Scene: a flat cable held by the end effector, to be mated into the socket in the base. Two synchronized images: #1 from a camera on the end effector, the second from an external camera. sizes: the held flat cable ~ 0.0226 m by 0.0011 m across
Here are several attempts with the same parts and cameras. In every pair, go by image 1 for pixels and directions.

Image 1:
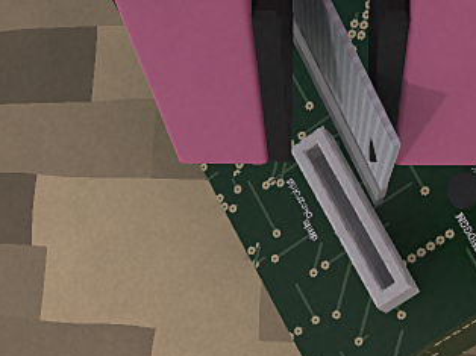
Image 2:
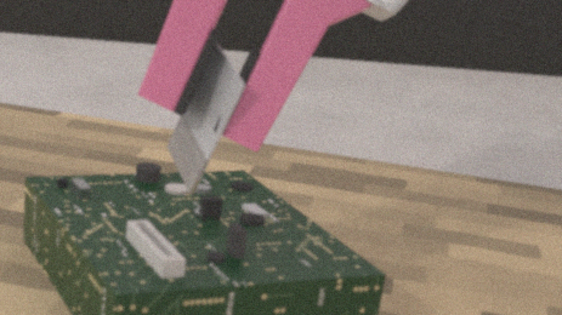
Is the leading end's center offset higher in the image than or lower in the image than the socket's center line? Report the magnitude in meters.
higher, 0.0072 m
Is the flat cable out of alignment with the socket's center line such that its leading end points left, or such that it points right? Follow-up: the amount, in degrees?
left, 19°
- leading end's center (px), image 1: [337, 119]
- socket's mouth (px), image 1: [348, 215]
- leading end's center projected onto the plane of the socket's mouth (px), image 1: [374, 161]

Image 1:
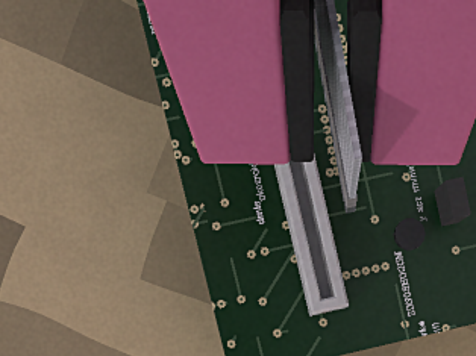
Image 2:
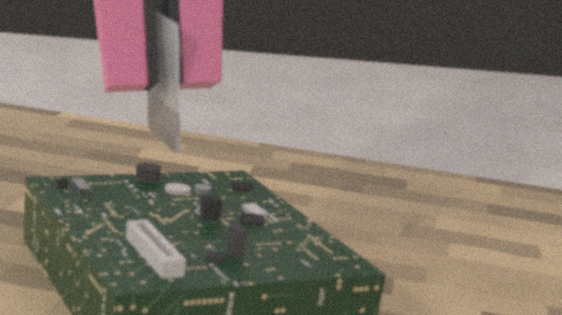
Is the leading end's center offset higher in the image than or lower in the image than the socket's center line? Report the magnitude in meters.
higher, 0.0082 m
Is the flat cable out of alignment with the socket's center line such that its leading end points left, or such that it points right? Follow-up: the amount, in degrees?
right, 6°
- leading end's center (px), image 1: [333, 119]
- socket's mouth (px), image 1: [309, 220]
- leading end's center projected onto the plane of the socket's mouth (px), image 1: [316, 163]

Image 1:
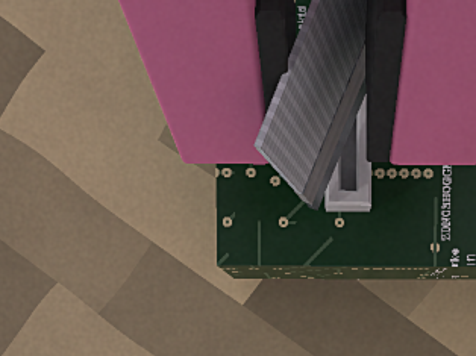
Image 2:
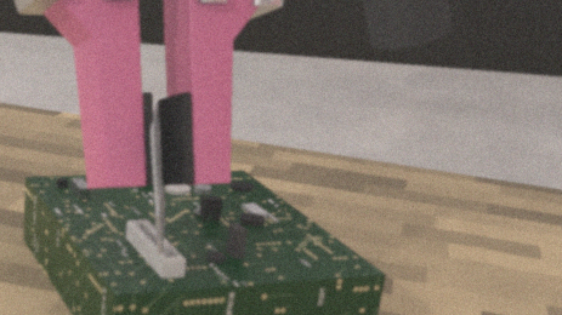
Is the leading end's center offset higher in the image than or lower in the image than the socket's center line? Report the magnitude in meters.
lower, 0.0040 m
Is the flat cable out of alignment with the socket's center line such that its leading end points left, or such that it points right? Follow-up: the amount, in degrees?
right, 8°
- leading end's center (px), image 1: [349, 121]
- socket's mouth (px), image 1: [349, 92]
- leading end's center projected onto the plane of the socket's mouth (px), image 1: [349, 125]

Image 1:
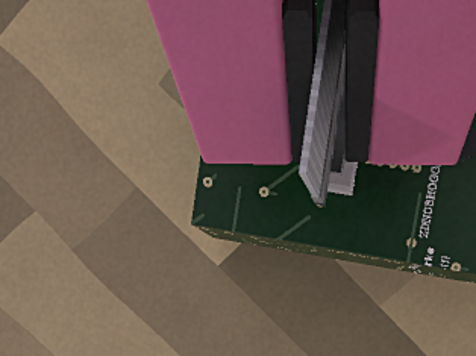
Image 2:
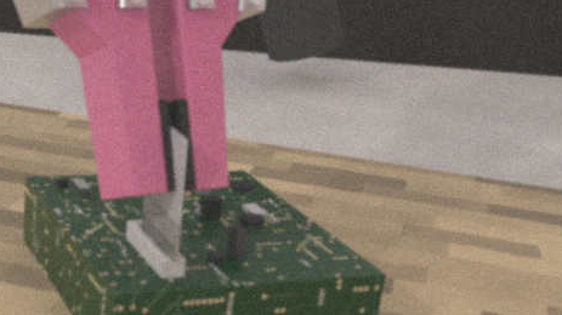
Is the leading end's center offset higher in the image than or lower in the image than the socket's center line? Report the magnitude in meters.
lower, 0.0046 m
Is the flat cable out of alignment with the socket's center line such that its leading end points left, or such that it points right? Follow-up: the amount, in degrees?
right, 2°
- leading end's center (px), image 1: [335, 111]
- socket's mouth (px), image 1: [348, 71]
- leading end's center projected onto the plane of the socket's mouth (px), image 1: [335, 112]
